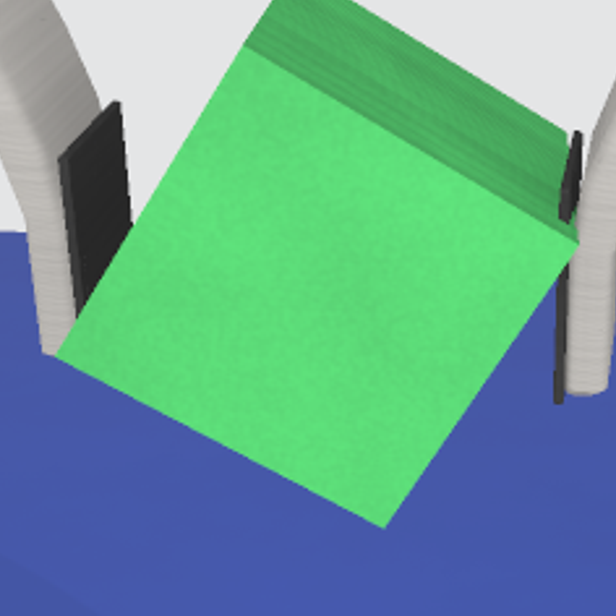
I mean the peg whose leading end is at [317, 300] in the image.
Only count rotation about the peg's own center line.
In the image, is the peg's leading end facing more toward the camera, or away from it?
toward
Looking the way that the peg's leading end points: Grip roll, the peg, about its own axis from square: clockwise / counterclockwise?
counterclockwise
